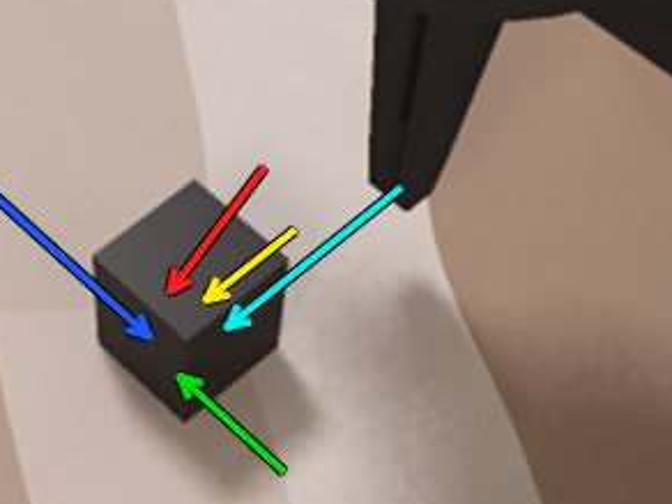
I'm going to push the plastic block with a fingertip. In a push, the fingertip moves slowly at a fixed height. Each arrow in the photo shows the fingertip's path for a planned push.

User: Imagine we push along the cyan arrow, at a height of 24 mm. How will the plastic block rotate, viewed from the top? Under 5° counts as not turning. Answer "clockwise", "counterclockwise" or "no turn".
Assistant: clockwise
